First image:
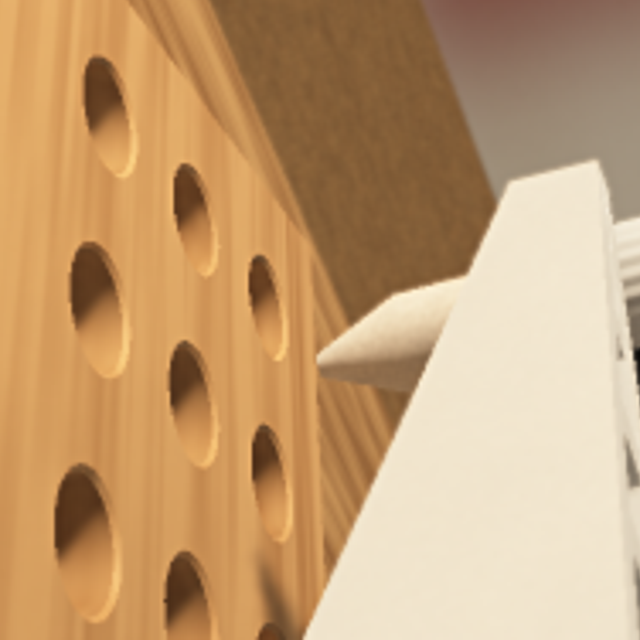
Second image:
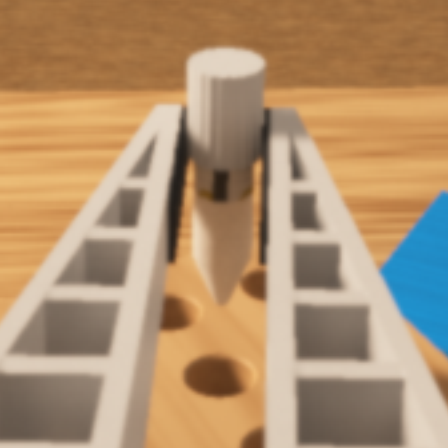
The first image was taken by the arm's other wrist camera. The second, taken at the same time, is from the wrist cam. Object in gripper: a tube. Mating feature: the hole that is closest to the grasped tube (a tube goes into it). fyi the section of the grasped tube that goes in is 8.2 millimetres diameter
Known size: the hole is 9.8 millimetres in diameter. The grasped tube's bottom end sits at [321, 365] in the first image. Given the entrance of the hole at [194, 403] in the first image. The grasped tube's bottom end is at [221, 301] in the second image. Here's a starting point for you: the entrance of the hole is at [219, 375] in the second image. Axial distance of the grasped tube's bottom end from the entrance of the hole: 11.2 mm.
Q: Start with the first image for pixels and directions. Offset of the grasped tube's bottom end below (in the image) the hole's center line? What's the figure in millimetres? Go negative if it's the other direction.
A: 0

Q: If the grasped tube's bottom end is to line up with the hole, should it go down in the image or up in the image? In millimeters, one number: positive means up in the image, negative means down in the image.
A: 0

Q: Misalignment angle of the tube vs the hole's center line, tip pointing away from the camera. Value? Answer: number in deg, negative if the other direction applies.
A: 0
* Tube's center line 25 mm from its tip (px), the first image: [603, 291]
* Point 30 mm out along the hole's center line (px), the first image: [532, 314]
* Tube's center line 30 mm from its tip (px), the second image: [225, 102]
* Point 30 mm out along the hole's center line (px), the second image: [223, 181]
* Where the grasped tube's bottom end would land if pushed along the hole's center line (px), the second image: [220, 371]
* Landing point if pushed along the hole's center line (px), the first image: [196, 398]
